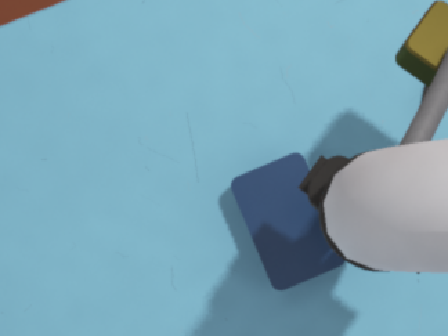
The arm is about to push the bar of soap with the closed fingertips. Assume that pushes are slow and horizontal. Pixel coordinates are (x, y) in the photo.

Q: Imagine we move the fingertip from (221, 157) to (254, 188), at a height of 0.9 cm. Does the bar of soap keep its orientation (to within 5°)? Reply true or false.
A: true
